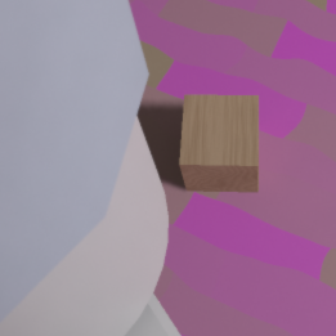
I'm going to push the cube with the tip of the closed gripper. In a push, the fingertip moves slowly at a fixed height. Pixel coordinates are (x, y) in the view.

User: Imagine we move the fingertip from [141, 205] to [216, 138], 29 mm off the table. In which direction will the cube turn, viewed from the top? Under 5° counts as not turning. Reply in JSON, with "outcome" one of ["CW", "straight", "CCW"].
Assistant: {"outcome": "straight"}
